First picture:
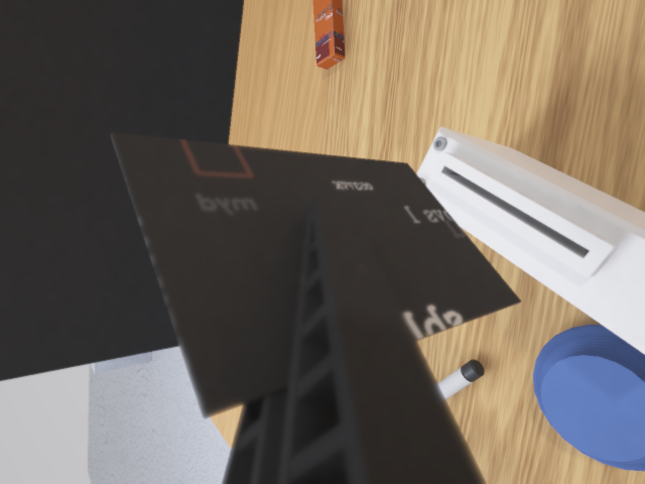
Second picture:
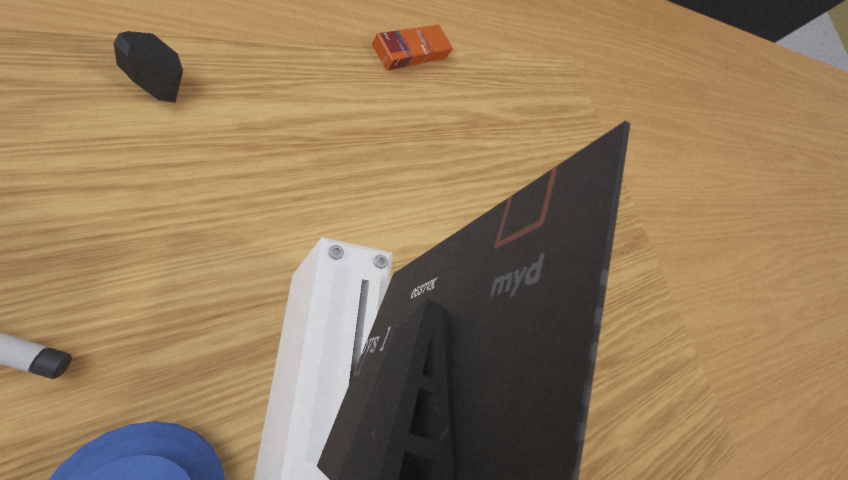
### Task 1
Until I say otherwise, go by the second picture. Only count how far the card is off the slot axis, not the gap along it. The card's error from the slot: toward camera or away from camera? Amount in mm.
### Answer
Toward camera, 7 mm.
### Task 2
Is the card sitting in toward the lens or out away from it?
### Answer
in
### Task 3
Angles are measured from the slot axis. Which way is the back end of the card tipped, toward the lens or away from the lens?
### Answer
Toward the lens
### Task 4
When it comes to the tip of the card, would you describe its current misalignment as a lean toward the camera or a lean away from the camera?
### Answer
Away
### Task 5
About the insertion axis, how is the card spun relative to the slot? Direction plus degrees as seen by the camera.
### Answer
CW 16°
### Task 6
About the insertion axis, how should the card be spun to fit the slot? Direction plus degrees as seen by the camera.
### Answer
CCW 16°
